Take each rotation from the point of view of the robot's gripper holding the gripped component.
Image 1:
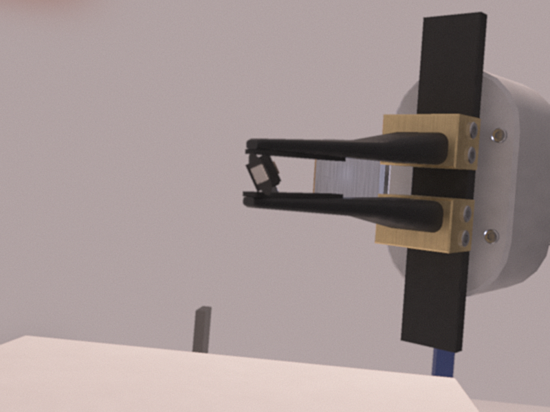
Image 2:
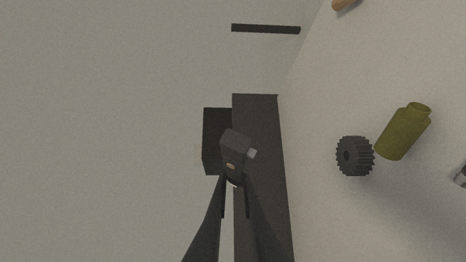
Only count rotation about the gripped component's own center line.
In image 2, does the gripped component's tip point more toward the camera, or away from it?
Away
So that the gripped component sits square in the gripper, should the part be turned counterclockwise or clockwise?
Counterclockwise
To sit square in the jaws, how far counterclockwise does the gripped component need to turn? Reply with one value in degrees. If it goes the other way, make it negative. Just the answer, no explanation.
27.6
